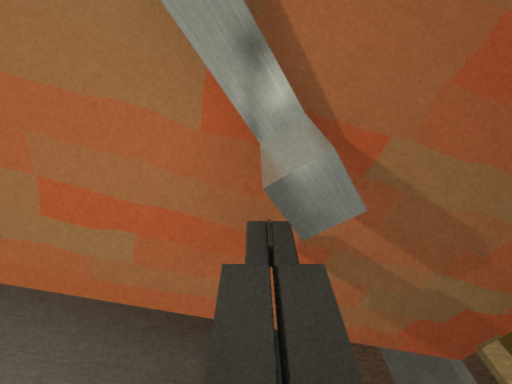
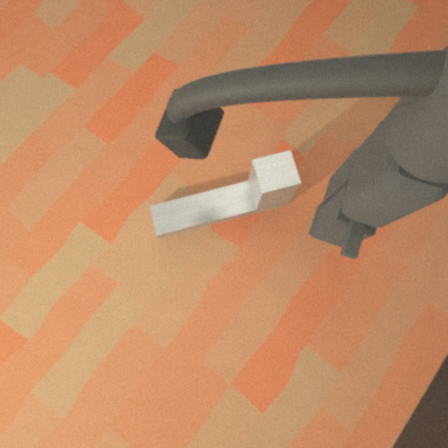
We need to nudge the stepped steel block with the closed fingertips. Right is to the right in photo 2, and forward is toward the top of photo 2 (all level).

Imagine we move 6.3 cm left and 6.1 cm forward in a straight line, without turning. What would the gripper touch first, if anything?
The stepped steel block
